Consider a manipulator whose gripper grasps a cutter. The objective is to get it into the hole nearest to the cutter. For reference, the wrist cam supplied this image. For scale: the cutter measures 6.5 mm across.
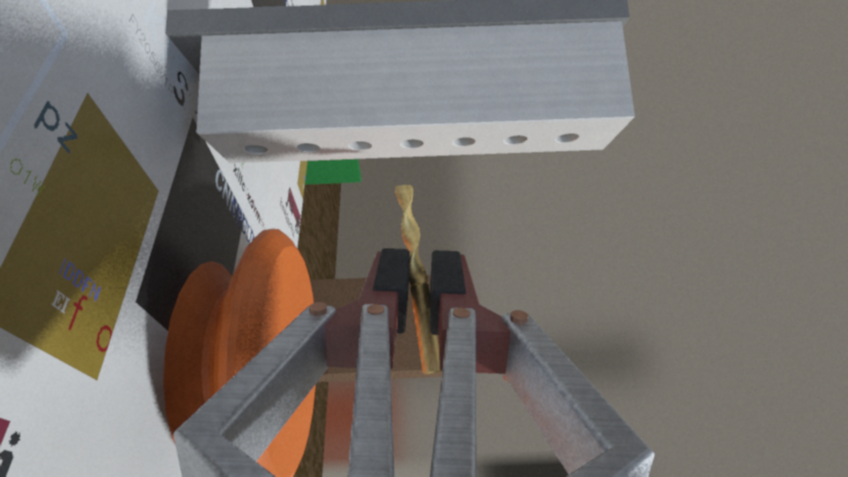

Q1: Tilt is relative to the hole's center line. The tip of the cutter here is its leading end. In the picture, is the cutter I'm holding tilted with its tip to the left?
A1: Yes
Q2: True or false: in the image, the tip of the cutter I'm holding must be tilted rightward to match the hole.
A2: True
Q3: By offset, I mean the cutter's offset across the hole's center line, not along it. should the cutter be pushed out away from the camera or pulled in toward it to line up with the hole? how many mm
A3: pulled in toward the camera, 4.9 mm
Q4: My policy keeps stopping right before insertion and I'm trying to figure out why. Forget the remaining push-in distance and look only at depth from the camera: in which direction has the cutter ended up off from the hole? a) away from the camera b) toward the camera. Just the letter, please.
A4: a
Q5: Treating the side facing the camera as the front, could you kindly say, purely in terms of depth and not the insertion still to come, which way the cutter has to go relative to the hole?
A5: Toward the front
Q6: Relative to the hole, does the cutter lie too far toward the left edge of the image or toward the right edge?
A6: It lies too far toward the left edge.
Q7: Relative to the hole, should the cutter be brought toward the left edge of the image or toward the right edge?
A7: It should be brought toward the right edge.
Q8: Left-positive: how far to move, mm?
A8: -3.6 mm
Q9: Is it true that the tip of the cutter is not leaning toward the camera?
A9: Yes
